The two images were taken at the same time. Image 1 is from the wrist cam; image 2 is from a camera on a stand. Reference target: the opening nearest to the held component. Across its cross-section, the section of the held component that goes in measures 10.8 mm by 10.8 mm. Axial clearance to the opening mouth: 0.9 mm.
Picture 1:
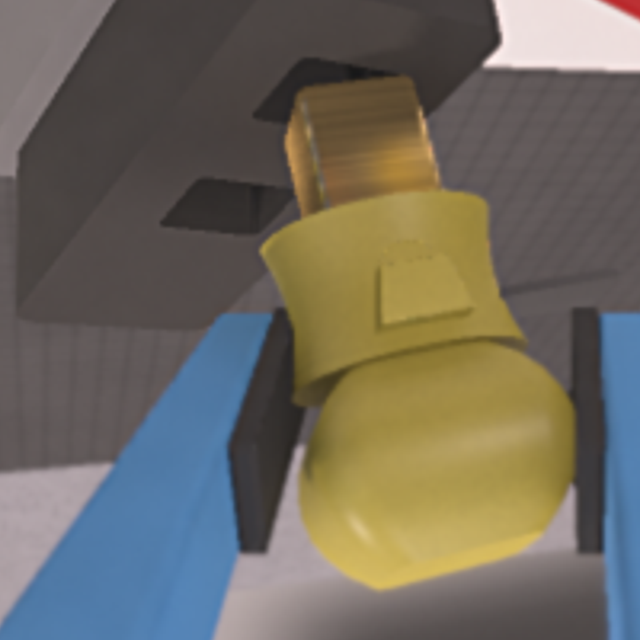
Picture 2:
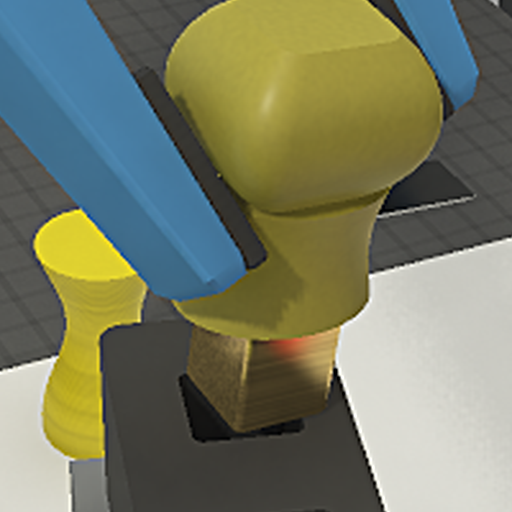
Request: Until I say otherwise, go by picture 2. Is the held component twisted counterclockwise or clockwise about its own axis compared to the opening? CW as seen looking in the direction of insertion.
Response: Counterclockwise
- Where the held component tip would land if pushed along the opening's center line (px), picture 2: (255, 400)
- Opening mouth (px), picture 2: (240, 402)
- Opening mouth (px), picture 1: (330, 97)
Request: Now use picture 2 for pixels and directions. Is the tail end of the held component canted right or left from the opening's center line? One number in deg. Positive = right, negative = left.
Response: 6.8
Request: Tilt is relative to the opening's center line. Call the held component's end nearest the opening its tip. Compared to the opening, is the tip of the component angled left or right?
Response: Left.
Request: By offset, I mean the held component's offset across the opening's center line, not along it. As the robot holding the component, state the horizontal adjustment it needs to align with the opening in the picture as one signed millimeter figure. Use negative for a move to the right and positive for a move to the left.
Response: +1.5 mm
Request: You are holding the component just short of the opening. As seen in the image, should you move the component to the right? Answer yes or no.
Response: No
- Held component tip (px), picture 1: (346, 108)
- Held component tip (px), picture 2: (255, 393)
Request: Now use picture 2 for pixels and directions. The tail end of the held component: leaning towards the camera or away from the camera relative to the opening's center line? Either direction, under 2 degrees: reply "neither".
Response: neither
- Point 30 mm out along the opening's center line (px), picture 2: (242, 148)
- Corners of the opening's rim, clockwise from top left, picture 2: (176, 373), (285, 363), (306, 431), (193, 443)
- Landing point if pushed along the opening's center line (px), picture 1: (345, 99)
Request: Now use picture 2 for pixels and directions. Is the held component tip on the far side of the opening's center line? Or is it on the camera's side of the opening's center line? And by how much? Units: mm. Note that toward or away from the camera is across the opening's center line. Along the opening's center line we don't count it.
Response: 0.4 mm to the far side
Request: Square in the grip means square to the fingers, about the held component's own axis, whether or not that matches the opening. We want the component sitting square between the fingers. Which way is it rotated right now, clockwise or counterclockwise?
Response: Right now it's rotated clockwise, by 16.6°.
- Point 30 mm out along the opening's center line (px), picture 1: (369, 405)
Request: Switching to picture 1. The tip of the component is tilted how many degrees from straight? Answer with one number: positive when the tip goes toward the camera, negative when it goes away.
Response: +3.9°
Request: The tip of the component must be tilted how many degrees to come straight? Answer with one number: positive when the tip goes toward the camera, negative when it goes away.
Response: -3.9°
